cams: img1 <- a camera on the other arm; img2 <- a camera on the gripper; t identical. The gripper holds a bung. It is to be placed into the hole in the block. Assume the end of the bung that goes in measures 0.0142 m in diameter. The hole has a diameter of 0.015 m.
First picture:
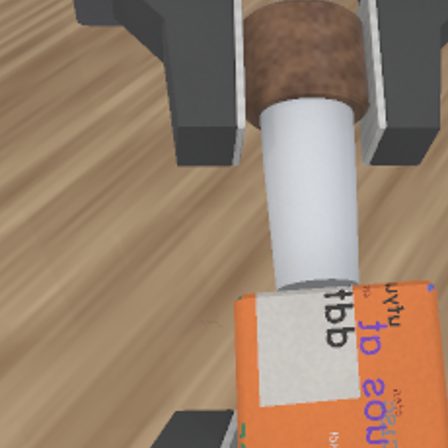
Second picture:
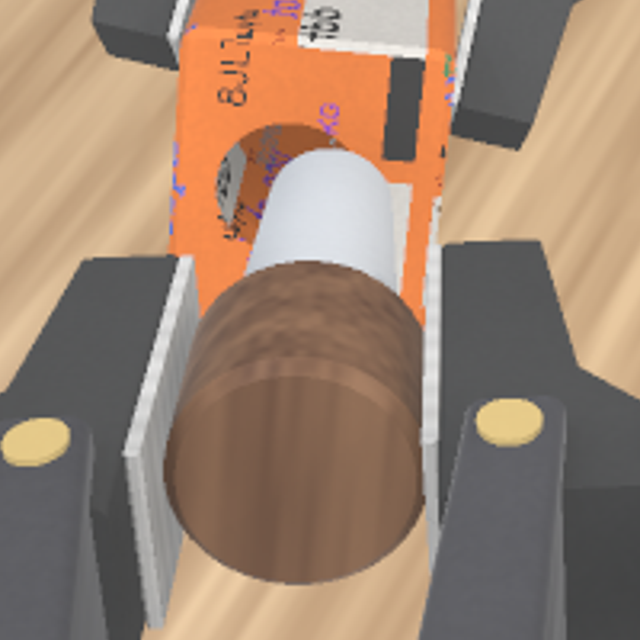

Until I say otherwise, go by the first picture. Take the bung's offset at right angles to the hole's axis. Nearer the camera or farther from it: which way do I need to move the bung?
Farther from it.
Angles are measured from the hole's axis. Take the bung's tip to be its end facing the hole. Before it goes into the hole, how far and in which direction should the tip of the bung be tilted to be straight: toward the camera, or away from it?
2° toward the camera
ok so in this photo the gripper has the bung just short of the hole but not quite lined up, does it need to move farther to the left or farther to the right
farther to the right
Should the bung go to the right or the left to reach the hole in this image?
The right
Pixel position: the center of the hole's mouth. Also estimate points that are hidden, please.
[348, 311]
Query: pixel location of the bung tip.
[318, 288]
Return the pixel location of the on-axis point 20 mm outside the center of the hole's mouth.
[340, 185]
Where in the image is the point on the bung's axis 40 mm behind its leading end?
[302, 44]
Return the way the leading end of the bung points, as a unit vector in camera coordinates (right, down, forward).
[0.11, 0.94, -0.32]
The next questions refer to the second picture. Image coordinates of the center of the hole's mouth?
[290, 190]
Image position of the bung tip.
[330, 205]
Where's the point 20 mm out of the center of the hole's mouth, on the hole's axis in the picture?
[269, 300]
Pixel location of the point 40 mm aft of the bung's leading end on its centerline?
[299, 453]
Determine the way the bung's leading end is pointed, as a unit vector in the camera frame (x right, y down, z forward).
[-0.02, -0.30, 0.95]
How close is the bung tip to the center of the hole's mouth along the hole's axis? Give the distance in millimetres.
4 mm
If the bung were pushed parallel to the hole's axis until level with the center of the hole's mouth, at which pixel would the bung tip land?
[333, 186]
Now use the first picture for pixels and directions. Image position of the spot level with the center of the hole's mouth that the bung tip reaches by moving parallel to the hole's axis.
[319, 313]
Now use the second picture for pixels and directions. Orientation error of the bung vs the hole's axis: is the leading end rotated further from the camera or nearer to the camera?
further
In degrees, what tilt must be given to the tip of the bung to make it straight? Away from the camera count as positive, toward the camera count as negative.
-2°
